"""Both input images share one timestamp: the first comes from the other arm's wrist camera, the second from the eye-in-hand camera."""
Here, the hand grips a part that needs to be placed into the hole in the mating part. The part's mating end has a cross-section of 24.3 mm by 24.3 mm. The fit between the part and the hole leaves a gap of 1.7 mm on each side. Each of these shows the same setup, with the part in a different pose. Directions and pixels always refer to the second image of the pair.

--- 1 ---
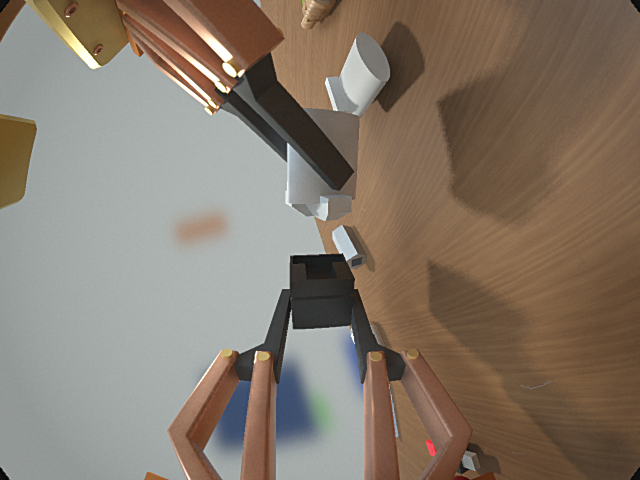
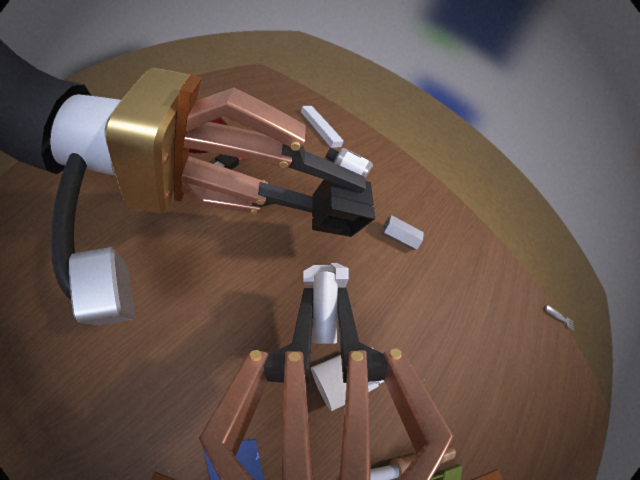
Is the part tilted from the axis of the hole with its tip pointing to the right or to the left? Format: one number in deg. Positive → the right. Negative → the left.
1
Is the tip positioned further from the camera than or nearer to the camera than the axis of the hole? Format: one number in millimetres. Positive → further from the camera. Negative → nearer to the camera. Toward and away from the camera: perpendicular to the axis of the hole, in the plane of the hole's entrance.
-5.3
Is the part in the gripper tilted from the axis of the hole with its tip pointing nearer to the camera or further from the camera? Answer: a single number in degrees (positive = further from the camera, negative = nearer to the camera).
-1
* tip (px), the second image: [325, 266]

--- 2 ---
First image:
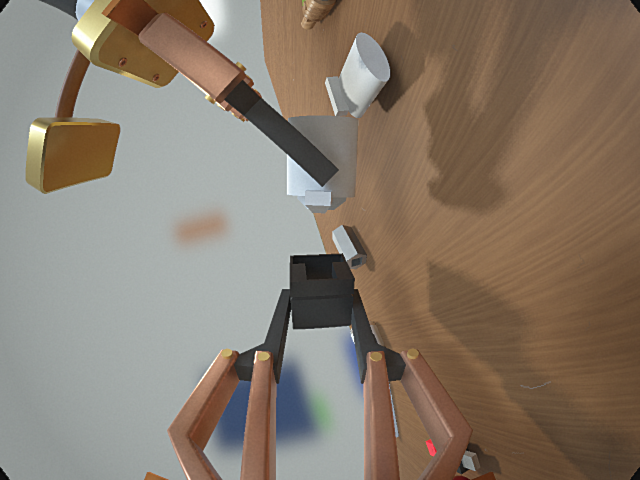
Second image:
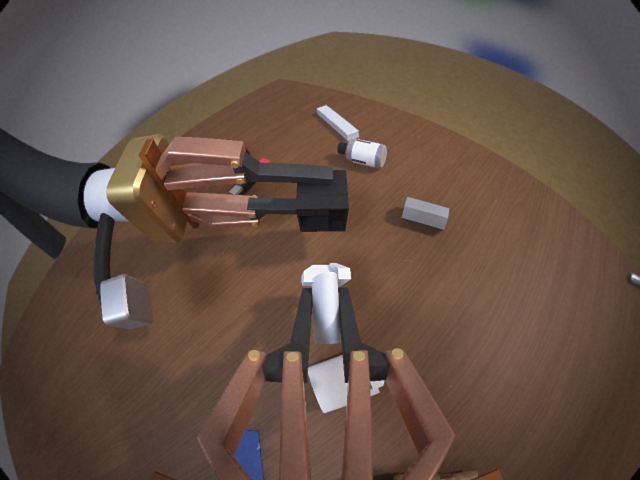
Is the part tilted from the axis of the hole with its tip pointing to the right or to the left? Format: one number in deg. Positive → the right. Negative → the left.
-2
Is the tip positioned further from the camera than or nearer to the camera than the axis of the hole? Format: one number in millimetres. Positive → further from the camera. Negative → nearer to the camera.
0.5
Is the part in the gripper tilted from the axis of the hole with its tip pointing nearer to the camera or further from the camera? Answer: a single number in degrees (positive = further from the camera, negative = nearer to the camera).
-2
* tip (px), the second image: [323, 266]
